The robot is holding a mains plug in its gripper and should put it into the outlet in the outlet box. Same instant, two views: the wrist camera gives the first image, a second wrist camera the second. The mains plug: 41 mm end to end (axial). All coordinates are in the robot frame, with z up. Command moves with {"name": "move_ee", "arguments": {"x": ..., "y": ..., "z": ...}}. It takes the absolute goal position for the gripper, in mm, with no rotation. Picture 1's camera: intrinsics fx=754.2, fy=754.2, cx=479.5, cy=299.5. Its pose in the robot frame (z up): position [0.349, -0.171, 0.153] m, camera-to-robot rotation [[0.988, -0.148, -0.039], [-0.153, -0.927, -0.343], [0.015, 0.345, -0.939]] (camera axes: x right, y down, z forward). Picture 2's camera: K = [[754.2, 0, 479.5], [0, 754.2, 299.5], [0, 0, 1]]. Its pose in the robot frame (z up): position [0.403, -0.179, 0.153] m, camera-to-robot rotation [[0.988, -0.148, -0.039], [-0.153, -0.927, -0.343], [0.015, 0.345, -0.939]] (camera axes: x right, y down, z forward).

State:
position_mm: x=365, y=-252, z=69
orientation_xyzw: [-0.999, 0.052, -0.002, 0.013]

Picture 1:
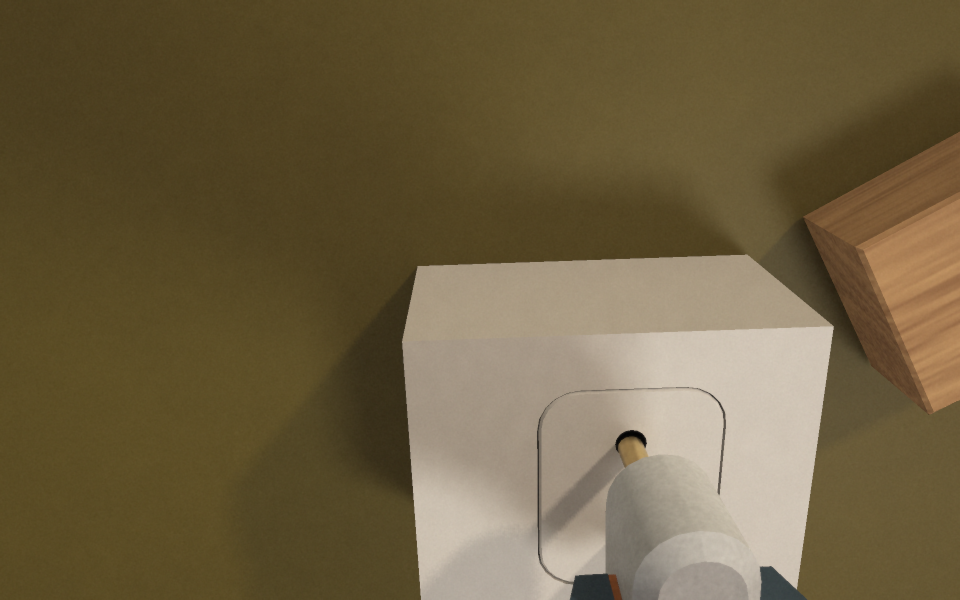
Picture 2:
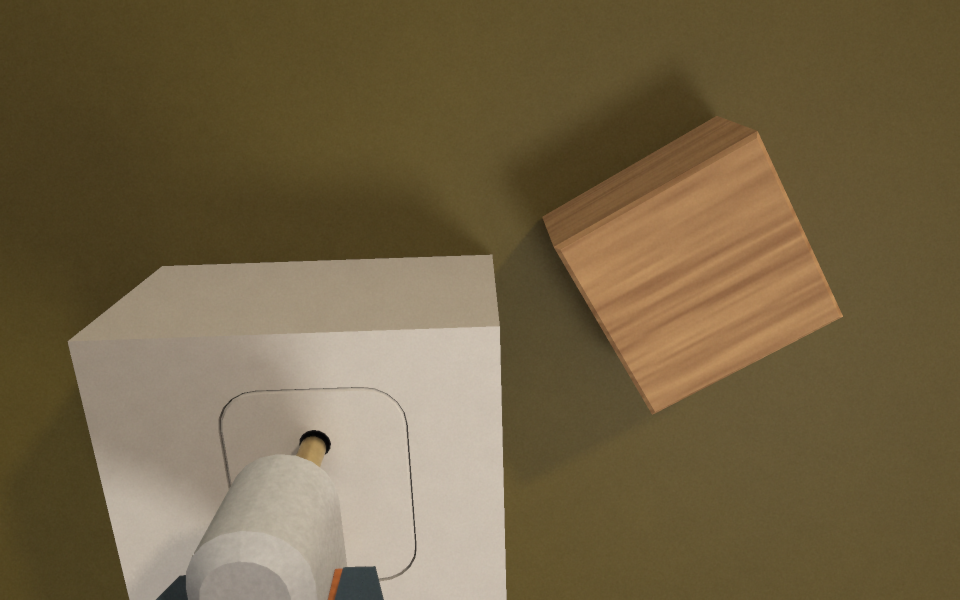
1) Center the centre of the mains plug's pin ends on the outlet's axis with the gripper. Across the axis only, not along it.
{"name": "move_ee", "arguments": {"x": 365, "y": -252, "z": 69}}
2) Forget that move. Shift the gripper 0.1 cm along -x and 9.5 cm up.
{"name": "move_ee", "arguments": {"x": 364, "y": -252, "z": 164}}
